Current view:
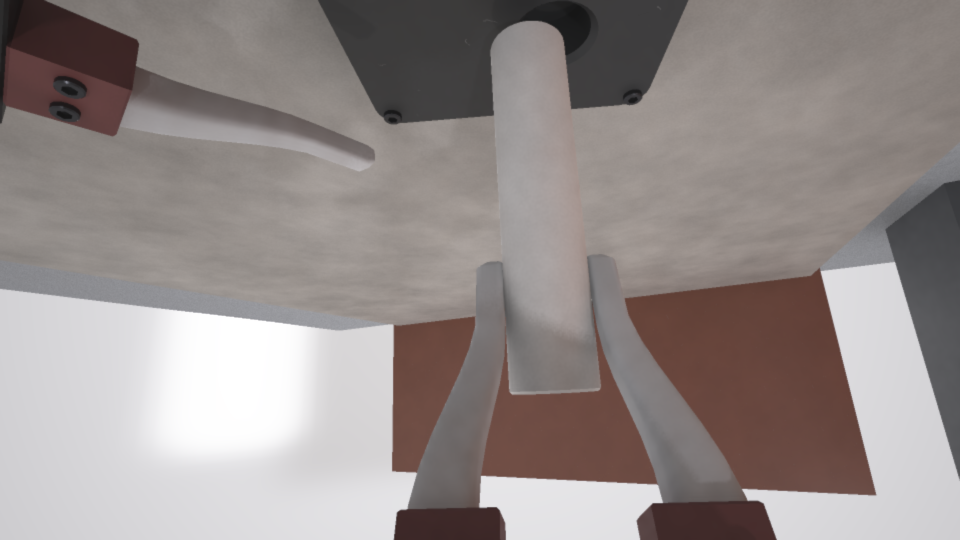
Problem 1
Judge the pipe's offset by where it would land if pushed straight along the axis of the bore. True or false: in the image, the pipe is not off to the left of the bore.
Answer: False
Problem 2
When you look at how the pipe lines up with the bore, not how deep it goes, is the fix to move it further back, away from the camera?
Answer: Yes
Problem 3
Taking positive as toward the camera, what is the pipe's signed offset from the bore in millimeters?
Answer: +9 mm
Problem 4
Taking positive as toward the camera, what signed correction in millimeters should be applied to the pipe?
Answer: -9 mm
